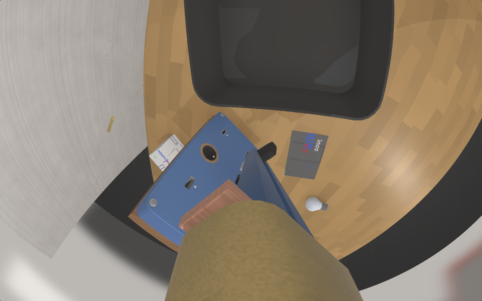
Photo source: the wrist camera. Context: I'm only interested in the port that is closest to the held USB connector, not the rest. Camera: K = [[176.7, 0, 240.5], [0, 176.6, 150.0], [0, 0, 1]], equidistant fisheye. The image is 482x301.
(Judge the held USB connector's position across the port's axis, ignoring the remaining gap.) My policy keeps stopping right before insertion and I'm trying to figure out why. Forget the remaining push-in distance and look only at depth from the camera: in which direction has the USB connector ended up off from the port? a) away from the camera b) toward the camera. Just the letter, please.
a
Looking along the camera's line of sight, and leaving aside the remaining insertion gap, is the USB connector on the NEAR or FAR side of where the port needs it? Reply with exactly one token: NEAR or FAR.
FAR
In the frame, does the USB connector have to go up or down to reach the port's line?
It has to go down in the frame.
